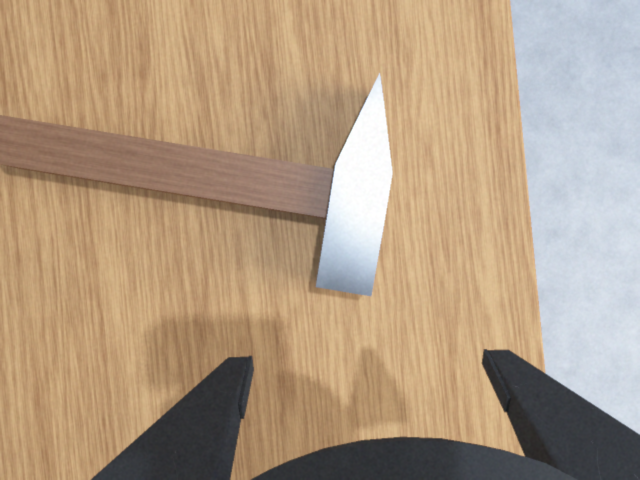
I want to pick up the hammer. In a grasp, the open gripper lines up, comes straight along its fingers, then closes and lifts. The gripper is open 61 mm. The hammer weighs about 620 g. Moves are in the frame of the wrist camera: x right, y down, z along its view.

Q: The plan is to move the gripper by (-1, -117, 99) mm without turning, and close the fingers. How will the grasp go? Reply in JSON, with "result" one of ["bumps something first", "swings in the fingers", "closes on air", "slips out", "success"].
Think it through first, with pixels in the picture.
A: Open fingertips: (280, 67) and (406, 62)
Their height above the table: 36 mm
Way in: clear.
Between the pads: nothing. They close 15 mm to the side of it.
Answer: {"result": "closes on air"}

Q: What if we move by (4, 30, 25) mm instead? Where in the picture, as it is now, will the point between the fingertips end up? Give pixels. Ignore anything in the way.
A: (372, 431)

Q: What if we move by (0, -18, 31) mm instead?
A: (357, 281)

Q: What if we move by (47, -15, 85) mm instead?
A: (451, 277)

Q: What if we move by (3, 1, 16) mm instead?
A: (371, 347)

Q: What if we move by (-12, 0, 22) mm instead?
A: (322, 340)

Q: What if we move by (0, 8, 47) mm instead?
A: (353, 346)

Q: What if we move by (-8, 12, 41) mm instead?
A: (333, 364)

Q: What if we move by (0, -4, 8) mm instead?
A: (364, 337)
